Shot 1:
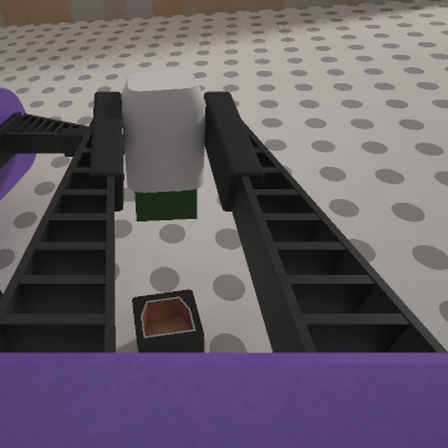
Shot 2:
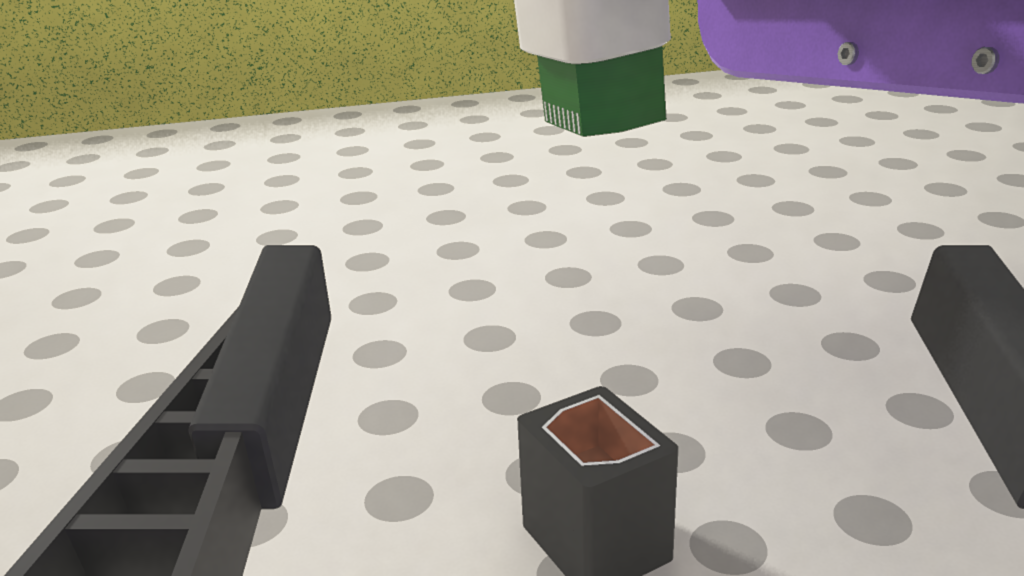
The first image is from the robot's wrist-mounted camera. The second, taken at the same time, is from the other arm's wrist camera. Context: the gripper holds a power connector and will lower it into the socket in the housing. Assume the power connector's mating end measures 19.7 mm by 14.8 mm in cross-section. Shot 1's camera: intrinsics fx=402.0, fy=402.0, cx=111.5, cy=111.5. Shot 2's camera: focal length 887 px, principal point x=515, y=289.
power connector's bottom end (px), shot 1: x=164, y=206
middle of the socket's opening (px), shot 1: x=166, y=316
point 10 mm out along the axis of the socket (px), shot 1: x=164, y=300
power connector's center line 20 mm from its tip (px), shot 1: x=163, y=156
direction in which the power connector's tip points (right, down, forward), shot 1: [0.07, 0.91, 0.42]
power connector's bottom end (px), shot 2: x=599, y=120
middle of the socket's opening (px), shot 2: x=595, y=432
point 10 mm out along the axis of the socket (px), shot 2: x=595, y=391
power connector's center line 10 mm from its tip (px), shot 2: x=594, y=63
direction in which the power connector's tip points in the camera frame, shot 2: [0.13, 0.89, 0.43]
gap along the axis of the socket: 63.9 mm
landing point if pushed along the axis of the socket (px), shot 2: x=600, y=418
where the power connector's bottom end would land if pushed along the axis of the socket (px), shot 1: x=175, y=322
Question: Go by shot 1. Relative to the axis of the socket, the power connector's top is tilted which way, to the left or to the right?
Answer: right
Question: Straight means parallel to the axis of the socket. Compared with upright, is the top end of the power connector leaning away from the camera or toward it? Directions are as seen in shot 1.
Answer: away
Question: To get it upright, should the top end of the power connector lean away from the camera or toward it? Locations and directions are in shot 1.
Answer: toward
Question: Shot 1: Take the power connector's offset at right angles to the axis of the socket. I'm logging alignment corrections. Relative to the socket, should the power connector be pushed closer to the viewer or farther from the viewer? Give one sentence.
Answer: It should be pushed farther from the viewer.
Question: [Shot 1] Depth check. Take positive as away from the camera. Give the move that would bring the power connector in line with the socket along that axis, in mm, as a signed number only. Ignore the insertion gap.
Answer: +3.2
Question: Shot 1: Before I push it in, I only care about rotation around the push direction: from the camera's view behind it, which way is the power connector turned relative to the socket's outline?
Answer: Clockwise
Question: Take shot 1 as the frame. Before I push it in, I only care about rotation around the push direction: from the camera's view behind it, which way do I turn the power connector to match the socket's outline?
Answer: Counterclockwise
